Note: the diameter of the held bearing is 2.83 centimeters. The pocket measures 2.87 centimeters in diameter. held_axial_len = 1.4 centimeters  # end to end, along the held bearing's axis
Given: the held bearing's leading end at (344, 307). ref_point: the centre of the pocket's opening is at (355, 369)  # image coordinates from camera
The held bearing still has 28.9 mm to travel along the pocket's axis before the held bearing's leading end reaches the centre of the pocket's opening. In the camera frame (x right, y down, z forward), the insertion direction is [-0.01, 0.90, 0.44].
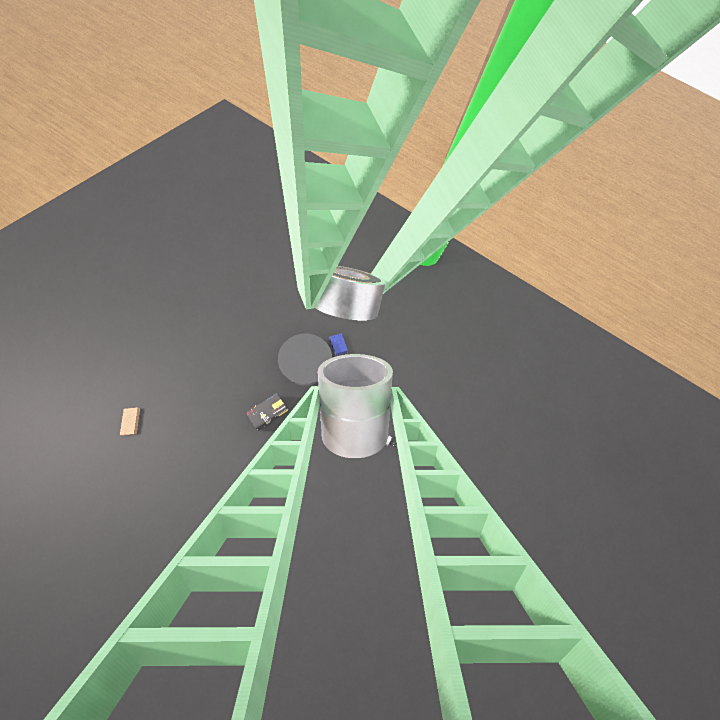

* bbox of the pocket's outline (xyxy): [323, 356, 386, 386]
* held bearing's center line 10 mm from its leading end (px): (349, 283)
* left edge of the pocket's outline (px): (323, 370)
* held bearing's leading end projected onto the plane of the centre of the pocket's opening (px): (345, 369)
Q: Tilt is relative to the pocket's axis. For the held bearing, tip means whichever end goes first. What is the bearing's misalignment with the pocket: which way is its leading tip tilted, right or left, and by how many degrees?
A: Left, 12 degrees
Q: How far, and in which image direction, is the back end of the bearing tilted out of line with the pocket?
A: 12° to the right
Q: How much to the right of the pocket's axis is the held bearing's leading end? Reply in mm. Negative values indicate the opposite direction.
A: -5
